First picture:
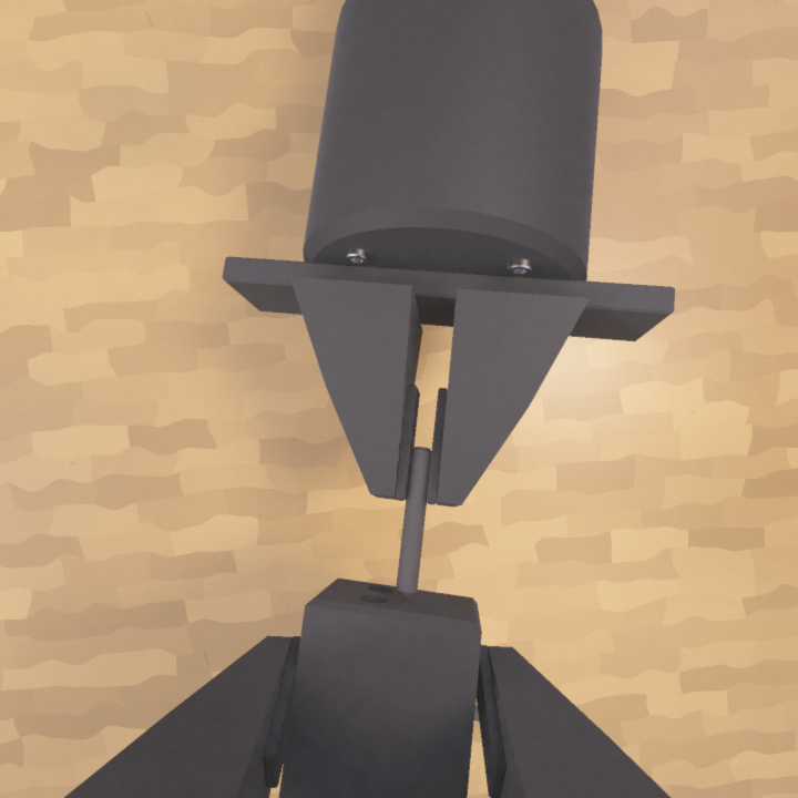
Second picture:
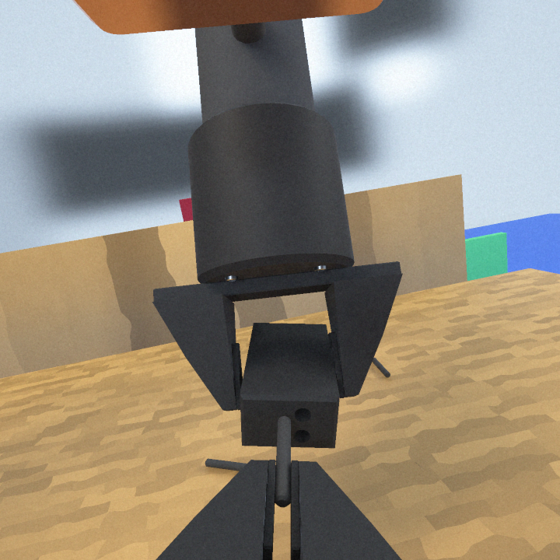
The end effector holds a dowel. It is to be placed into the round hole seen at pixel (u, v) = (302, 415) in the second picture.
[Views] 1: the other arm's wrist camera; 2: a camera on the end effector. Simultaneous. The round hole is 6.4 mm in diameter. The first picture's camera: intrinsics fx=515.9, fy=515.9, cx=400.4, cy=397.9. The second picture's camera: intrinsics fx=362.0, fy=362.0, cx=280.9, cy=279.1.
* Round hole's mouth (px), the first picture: (374, 599)
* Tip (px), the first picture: (406, 593)
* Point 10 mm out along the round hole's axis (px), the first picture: (379, 552)
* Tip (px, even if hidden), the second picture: (284, 419)
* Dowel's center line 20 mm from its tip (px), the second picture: (283, 466)
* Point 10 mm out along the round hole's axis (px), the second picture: (303, 436)
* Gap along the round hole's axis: 2.0 mm
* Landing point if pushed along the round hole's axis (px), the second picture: (284, 415)
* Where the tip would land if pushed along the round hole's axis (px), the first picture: (405, 603)

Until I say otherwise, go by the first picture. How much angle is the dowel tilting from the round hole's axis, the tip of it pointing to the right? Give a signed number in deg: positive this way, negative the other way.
0
